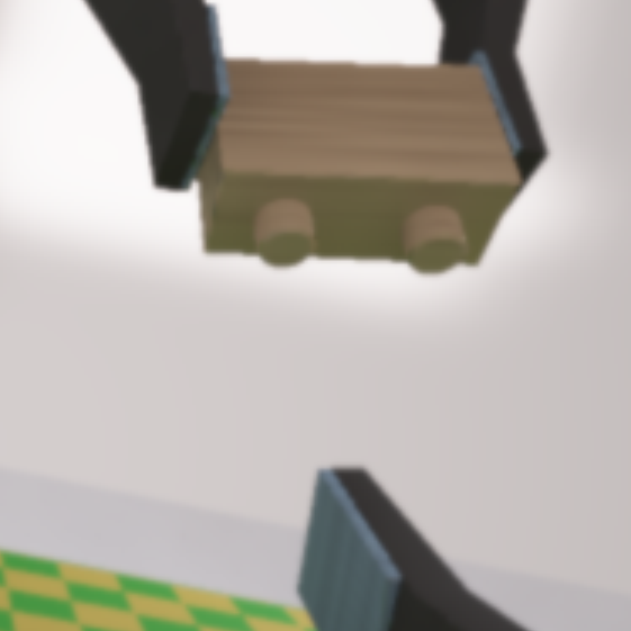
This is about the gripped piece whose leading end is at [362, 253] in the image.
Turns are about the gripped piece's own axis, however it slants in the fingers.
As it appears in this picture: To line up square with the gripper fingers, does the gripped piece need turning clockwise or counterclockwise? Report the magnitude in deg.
9° clockwise

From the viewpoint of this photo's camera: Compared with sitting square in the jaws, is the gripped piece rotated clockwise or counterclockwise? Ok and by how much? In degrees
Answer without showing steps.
9° counterclockwise

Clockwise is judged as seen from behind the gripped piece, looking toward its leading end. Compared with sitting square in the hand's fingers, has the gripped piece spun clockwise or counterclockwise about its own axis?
clockwise

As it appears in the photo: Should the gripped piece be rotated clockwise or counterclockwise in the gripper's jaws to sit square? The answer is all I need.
clockwise
